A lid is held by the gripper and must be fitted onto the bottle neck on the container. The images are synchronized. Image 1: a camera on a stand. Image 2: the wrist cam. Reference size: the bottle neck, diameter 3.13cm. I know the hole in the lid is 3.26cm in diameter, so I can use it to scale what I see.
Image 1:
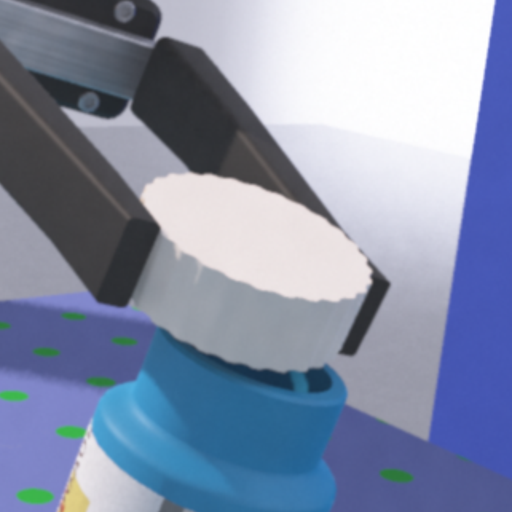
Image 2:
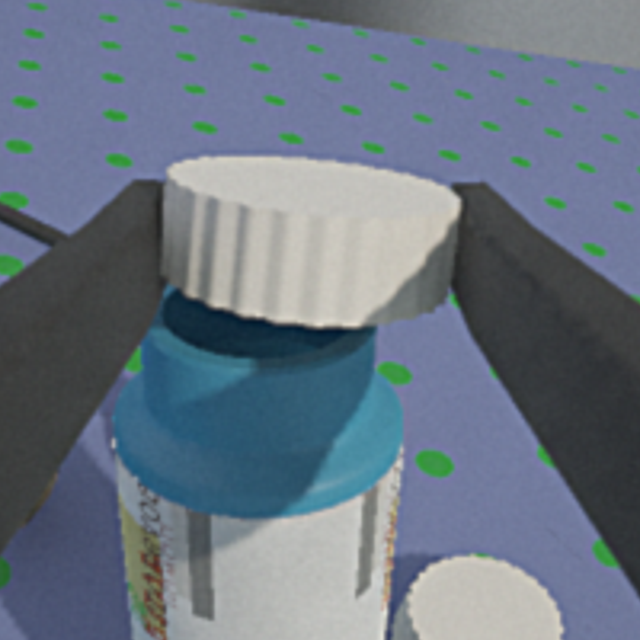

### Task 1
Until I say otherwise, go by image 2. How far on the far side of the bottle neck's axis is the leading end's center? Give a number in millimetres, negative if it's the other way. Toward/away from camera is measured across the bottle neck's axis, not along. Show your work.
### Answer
Image 2: leading end at [304, 277], bottle neck at [258, 309]
Image 1: leading end at [229, 301], bottle neck at [255, 353]
Let g be the gap along the axis, d the offset away from image 2's camera, and s the offset to the right in image 2
s ≈ 5.8 mm
In image 2 it looks 4.1 mm out along the axis: 0.88 g + 0.47 d - 0.01 s = 4.1
In image 1 it looks 5.9 mm out along the axis: 0.96 g - 0.24 d - 0.17 s = 5.9
Solving: g = 6.4 mm, d = -3.1 mm
Answer: -3.1

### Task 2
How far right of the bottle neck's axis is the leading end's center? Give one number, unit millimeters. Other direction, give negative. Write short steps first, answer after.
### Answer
Leading end at [304, 277], bottle neck at [258, 309]
Gap along the axis ≈ 6.4 mm
Pushed straight on, it lands at [303, 321]
Its miss has a component of 45.0 px right
Scale that way ≈ 7.72 px/mm
Offset = 45.0 / 7.72 = 5.8 mm
Answer: +5.8

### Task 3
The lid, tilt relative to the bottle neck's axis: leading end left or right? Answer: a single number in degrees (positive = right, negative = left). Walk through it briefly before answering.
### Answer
Leading end at [304, 277]
10 mm back along its center line: [312, 201]
If it were straight, that would be at [305, 204]
The difference has a component of 7.4 px right
At about 8.12 px/mm, that's 7.4 / 8.12 = 0.9 mm
Its back end leans asin(0.9 / 10) = 5° that way, so its leading end points left
Answer: -5

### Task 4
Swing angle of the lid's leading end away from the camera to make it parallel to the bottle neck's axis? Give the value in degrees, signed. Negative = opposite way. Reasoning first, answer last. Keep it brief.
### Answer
If it were straight, the lid would be seen about 64° from end-on
It's seen about 74° from end-on
Its back end leans 74 - 64 = 10° farther from the camera, so its leading end points closer to the camera
Answer: +10
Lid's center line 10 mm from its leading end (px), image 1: [252, 245]
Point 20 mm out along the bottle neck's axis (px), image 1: [302, 235]
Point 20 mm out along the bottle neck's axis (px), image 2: [258, 168]
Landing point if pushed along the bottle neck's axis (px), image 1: [215, 338]

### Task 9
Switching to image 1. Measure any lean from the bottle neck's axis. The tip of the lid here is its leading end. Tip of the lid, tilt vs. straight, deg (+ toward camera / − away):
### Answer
-11°

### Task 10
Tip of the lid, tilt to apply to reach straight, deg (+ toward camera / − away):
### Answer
11°
